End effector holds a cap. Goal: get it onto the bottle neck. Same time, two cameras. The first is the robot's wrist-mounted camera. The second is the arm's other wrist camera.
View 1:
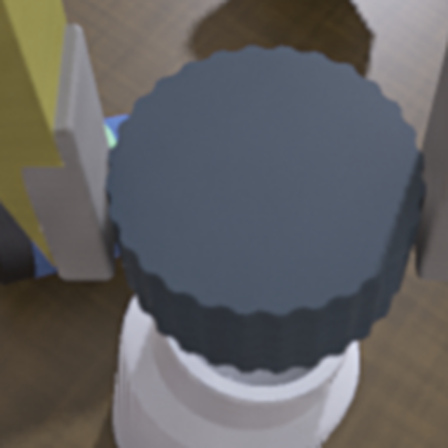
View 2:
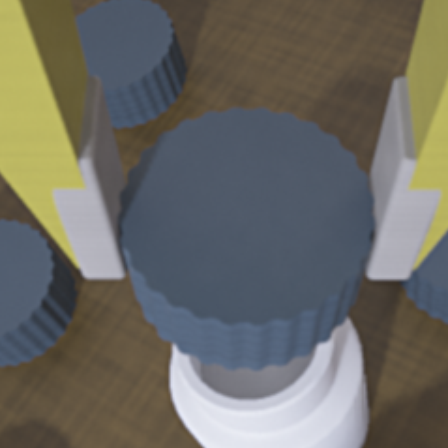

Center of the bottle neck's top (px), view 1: (258, 310)
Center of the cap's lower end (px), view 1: (265, 244)
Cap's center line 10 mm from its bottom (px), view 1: (265, 206)
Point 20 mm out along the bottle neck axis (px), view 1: (281, 252)
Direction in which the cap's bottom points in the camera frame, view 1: [0.00, 0.39, 0.92]
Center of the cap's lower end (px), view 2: (246, 265)
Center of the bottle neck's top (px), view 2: (251, 337)
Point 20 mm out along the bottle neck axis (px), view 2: (233, 293)
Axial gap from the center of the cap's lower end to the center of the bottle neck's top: 25.7 mm
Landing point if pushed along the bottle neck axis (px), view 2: (268, 325)
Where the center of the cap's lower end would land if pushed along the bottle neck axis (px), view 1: (237, 321)
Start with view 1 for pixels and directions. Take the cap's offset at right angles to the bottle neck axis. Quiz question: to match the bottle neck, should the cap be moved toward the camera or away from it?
Away from it
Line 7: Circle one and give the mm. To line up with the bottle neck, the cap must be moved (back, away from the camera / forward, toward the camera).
Back, away from the camera, 3.5 mm
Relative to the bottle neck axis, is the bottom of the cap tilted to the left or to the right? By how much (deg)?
Right, 10 degrees
